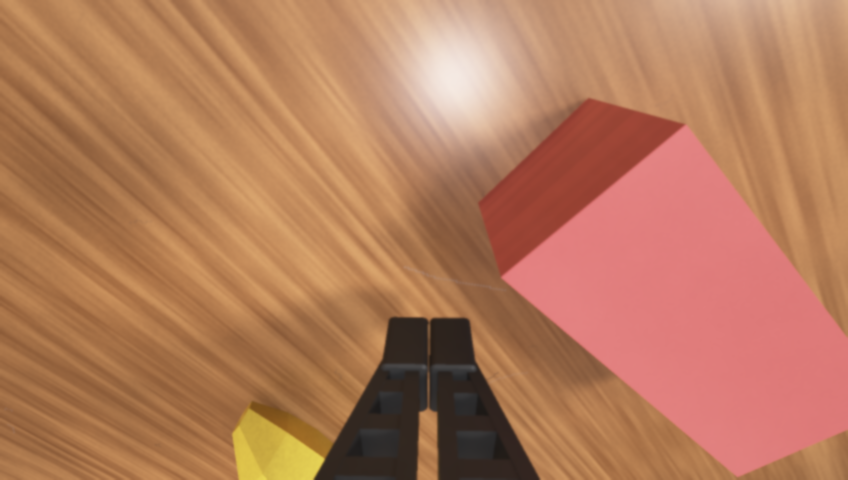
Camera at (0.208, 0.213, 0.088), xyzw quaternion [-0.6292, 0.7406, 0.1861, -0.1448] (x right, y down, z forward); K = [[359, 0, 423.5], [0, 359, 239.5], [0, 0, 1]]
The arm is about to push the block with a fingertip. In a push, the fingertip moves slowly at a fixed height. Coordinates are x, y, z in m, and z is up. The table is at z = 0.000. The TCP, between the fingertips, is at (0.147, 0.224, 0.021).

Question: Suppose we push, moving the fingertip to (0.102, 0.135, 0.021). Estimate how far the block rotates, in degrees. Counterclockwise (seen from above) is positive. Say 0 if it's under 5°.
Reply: 15
